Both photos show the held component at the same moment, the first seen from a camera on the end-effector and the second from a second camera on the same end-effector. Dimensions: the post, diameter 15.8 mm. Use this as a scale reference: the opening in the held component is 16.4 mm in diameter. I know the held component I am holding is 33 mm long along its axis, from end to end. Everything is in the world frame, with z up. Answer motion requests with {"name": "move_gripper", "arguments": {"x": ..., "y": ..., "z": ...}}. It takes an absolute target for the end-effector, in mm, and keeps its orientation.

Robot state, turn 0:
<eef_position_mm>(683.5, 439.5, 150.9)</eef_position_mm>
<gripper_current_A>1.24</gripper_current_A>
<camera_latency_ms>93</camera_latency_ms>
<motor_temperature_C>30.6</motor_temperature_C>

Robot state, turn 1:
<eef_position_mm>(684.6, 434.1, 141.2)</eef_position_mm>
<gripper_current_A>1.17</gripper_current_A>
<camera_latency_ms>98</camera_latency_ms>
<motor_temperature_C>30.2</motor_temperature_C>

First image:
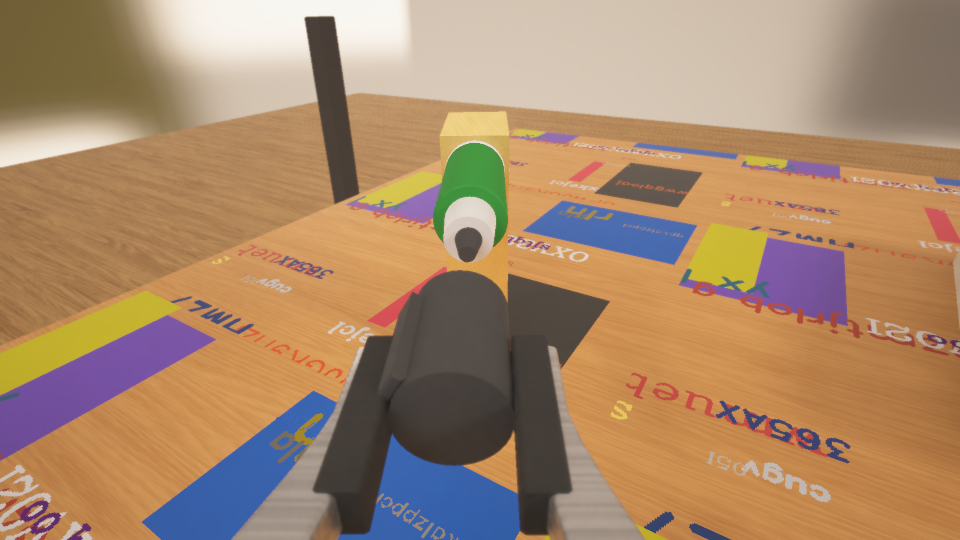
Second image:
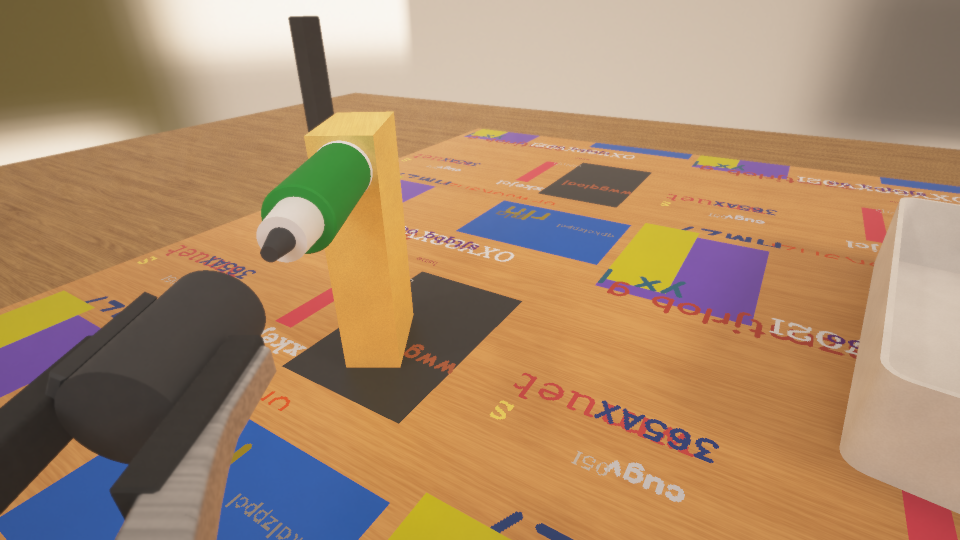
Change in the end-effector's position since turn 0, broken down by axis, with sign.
(1.1, -5.4, -9.7)
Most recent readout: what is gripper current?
1.17 A
